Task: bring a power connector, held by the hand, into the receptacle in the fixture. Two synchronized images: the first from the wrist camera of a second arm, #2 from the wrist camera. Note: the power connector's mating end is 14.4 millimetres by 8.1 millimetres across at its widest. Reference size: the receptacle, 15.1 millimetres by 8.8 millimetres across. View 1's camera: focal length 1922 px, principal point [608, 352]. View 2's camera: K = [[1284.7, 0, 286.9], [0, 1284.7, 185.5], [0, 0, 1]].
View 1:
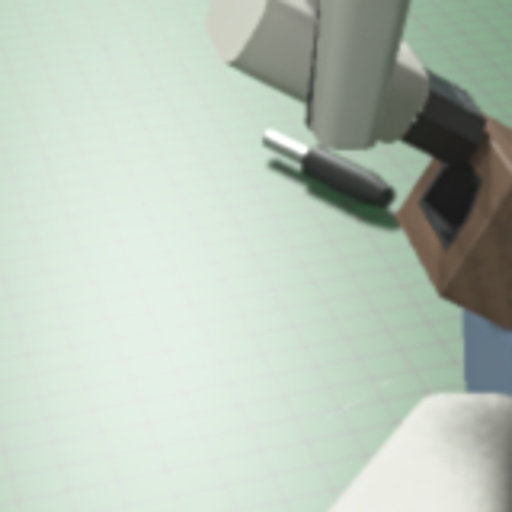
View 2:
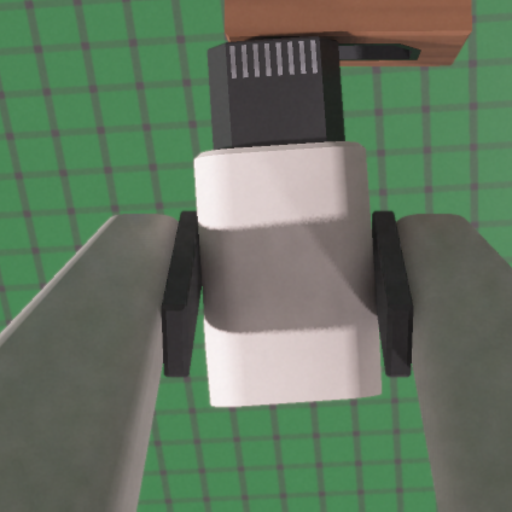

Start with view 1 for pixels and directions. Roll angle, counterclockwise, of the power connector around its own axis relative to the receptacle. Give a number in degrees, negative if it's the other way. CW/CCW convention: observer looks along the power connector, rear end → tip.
-2
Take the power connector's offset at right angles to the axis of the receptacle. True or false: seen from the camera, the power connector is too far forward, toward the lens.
False
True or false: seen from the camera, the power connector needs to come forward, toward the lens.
True
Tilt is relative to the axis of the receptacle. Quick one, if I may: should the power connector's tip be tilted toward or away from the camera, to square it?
Toward
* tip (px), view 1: [462, 127]
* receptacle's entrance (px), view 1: [452, 196]
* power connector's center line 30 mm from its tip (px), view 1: [288, 37]
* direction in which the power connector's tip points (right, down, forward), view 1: [0.75, 0.34, 0.57]
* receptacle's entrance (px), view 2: [346, 52]
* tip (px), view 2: [272, 45]
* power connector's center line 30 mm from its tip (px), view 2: [291, 319]
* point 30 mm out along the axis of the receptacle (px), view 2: [347, 312]
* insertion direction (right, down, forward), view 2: [0.00, -1.00, 0.08]
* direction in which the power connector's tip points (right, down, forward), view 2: [-0.07, -0.99, 0.08]
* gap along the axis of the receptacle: 0.6 mm
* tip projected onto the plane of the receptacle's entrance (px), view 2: [272, 39]
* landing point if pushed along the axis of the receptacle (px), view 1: [466, 129]
